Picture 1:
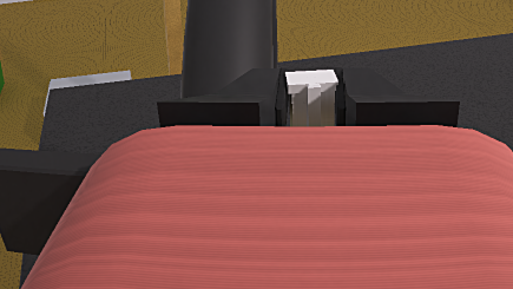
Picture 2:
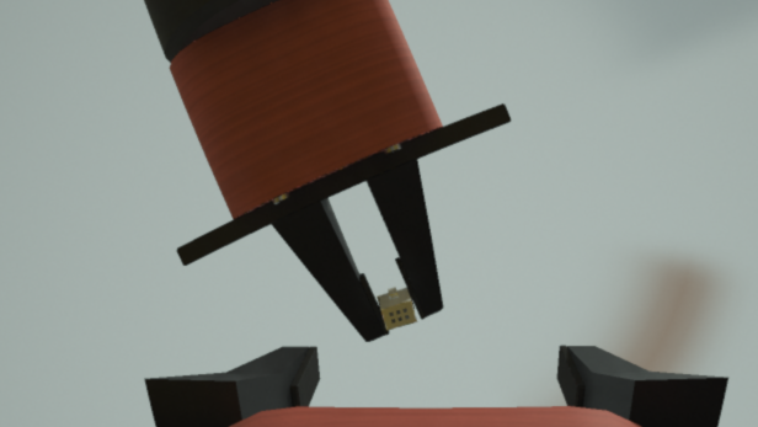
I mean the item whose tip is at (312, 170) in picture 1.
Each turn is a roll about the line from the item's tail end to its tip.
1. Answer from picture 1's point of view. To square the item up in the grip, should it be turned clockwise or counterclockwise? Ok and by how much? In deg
8° clockwise
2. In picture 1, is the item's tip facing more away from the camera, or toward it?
Away
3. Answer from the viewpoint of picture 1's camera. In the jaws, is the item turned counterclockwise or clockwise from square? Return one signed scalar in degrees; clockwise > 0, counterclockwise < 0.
-8
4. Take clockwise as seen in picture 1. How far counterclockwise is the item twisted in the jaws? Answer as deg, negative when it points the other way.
8
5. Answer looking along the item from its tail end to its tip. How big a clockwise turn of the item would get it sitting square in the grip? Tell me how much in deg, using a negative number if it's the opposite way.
8
